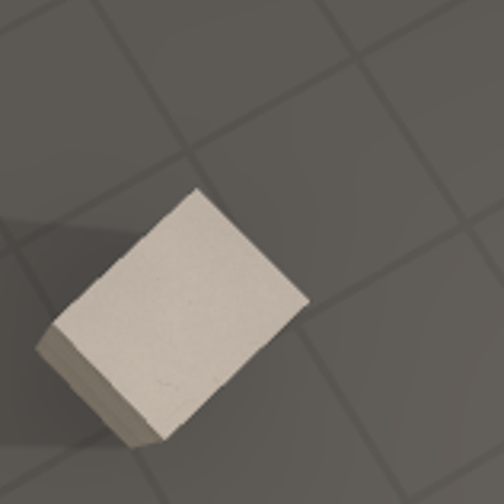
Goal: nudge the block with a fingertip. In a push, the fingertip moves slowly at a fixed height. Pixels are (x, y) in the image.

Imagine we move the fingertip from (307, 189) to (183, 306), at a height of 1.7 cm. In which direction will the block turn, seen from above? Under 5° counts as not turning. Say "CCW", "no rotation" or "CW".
no rotation
